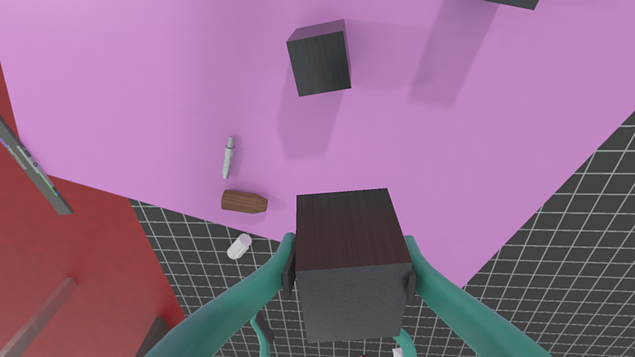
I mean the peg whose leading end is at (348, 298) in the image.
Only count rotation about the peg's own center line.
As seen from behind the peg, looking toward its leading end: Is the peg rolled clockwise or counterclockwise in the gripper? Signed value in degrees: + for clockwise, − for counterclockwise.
-6.9
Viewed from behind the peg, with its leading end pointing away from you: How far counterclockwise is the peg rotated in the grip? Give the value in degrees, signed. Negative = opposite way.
6.9
